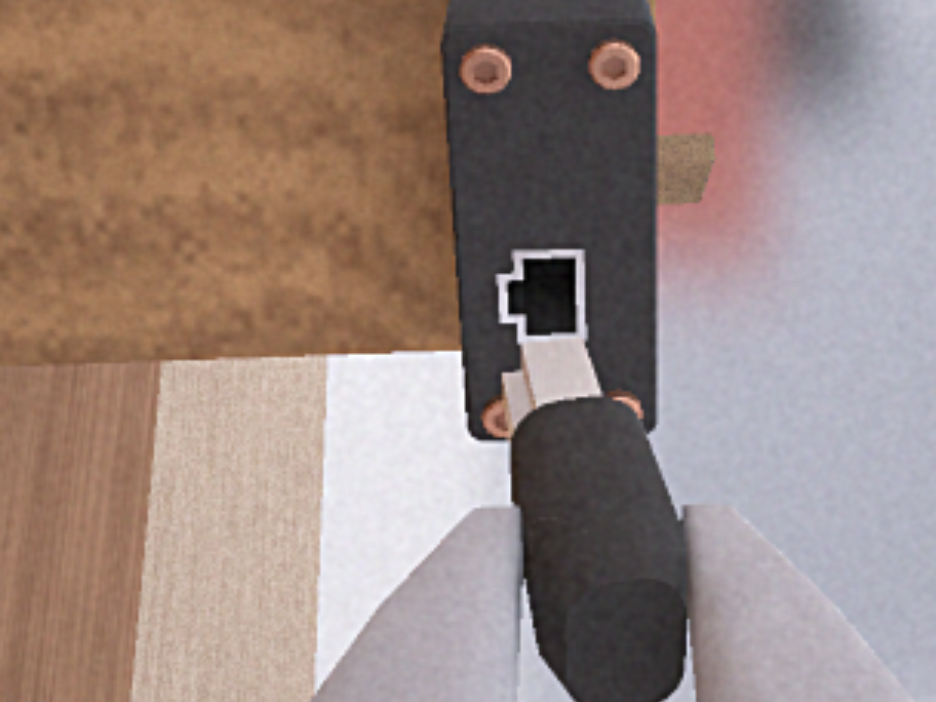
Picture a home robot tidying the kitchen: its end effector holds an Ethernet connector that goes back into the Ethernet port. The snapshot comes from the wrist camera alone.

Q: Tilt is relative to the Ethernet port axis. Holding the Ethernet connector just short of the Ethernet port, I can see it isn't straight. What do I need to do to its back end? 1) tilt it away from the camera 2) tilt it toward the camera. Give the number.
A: 1
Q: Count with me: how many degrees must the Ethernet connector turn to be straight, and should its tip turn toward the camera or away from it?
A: 4 degrees, toward the camera.
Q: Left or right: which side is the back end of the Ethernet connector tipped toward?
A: Right
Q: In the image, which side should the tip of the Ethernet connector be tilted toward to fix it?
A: Right
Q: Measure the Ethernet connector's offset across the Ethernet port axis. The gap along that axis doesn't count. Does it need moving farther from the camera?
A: Yes.
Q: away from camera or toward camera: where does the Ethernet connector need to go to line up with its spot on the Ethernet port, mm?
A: away from camera, 8.1 mm
